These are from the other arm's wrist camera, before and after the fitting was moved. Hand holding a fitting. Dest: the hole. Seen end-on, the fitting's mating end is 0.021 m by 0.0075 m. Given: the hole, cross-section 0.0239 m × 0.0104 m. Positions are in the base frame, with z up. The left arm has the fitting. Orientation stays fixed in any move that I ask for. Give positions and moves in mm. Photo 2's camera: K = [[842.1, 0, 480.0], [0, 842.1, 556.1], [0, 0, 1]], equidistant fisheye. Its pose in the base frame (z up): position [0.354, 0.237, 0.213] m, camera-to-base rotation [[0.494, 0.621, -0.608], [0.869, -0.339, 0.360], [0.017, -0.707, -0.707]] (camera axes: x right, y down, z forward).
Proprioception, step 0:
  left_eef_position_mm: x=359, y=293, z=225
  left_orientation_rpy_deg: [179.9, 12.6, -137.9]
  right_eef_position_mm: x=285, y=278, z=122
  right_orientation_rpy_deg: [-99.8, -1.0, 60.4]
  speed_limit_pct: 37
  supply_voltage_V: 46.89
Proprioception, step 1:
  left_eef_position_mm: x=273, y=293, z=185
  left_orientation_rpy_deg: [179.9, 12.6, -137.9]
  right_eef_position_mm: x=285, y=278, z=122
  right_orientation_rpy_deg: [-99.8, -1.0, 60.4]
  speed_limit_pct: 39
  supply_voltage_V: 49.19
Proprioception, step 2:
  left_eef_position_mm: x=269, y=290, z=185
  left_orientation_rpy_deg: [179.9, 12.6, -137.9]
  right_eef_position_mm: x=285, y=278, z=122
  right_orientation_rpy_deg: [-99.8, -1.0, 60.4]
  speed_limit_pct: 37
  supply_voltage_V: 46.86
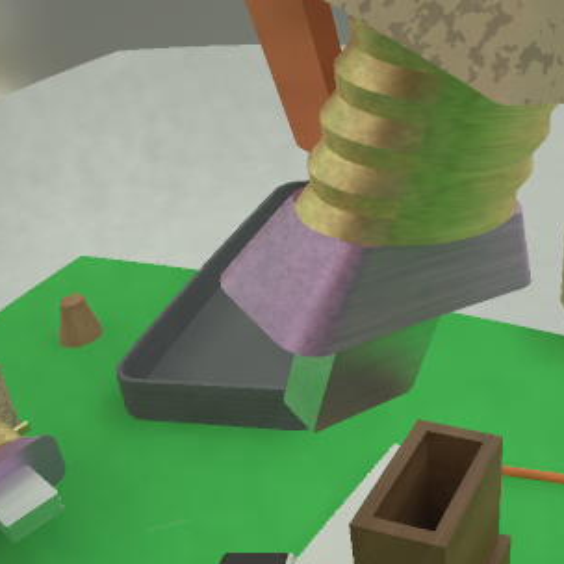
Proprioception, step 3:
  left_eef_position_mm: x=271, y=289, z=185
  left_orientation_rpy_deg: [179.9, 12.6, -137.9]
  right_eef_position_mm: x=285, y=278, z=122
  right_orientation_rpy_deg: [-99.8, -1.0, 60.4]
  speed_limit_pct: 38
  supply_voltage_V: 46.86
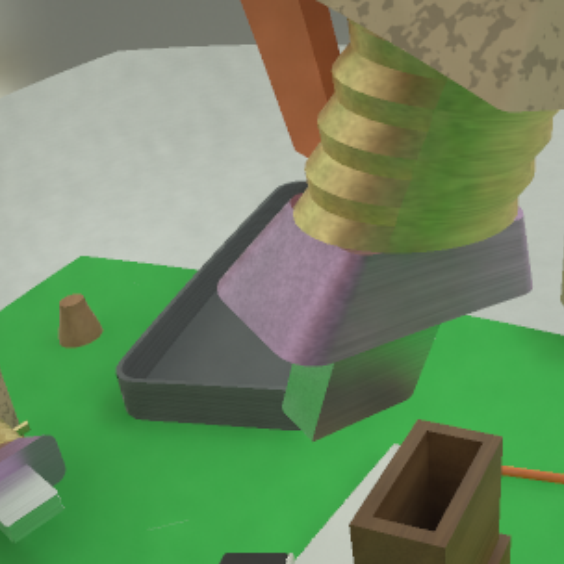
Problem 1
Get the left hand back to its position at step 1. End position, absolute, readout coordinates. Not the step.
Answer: x=273, y=293, z=185
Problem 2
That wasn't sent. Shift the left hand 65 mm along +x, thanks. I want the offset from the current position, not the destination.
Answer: x=65, y=0, z=0
